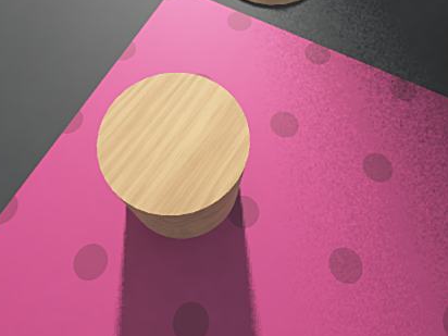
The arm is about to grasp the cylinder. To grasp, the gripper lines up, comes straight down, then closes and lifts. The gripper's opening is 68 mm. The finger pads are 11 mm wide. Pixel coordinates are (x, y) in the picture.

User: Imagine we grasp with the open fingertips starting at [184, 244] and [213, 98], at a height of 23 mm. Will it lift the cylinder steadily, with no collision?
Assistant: Yes
